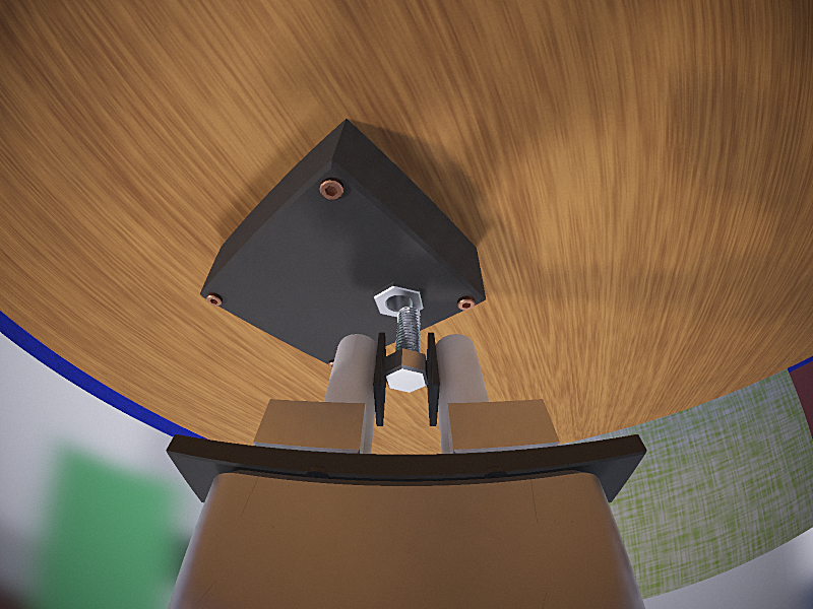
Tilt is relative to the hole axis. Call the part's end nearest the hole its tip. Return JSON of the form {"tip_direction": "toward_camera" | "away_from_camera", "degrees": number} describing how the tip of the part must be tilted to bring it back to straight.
{"tip_direction": "toward_camera", "degrees": 9}
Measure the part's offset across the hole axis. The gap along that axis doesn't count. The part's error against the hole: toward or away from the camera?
Away
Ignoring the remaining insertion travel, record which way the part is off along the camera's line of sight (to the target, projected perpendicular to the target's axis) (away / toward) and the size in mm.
Away, 3.2 mm
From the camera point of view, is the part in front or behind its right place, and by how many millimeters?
Behind, 3.2 mm
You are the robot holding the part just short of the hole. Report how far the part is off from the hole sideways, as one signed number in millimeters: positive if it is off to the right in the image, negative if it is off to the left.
+3.7 mm
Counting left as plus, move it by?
3.7 mm
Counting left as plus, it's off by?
-3.7 mm
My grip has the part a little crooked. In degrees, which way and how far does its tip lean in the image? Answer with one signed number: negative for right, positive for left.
-2°
